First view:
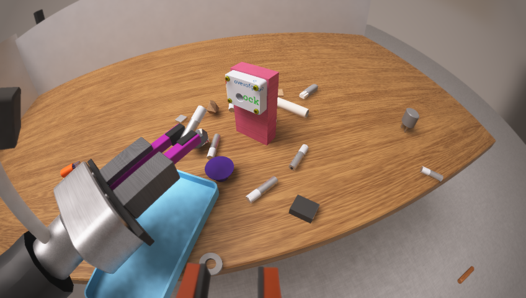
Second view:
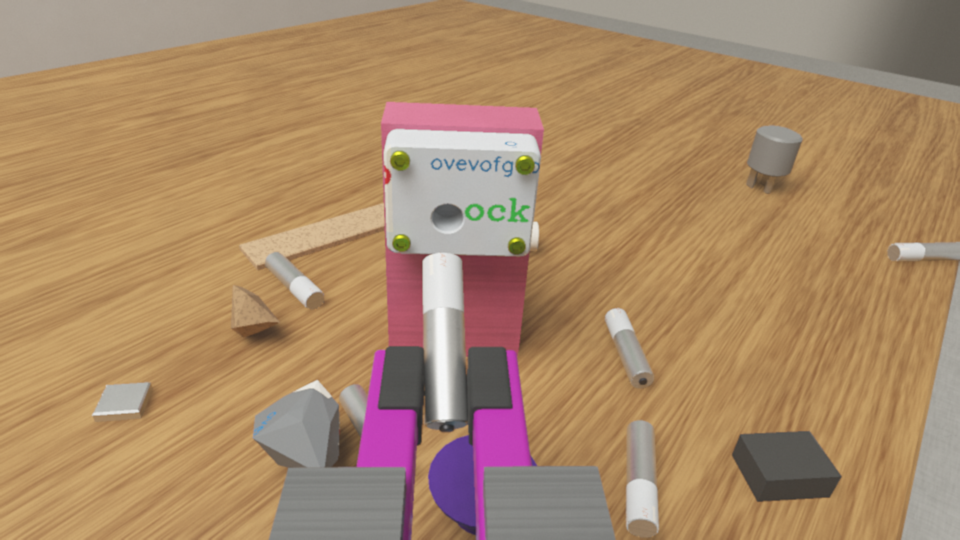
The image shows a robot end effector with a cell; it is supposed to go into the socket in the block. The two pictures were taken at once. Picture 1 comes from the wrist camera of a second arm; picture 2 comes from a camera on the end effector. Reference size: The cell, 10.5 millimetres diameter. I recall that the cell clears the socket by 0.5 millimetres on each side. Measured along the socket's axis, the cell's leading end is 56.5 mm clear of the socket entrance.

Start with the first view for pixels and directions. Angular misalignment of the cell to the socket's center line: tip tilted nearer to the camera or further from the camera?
nearer
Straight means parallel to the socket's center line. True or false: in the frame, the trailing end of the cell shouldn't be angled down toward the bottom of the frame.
True
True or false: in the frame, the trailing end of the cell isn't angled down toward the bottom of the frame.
False
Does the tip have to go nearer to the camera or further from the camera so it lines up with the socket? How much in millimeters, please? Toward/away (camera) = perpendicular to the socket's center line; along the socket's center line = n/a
further, 11 mm
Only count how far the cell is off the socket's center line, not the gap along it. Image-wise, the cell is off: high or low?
High
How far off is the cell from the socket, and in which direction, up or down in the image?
14 mm up
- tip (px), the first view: (203, 107)
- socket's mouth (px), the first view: (239, 97)
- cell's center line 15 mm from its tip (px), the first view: (195, 120)
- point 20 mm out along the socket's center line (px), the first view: (228, 105)
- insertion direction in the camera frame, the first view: [0.56, -0.60, 0.57]
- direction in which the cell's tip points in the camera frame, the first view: [0.45, -0.88, 0.15]
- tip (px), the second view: (442, 261)
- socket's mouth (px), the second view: (447, 218)
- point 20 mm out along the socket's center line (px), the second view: (447, 247)
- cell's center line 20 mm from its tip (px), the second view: (444, 330)
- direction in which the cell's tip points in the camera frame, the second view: [-0.05, -0.89, 0.45]
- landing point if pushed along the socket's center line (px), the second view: (444, 172)
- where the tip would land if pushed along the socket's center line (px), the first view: (237, 84)
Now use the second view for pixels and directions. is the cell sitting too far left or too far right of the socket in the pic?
too far left
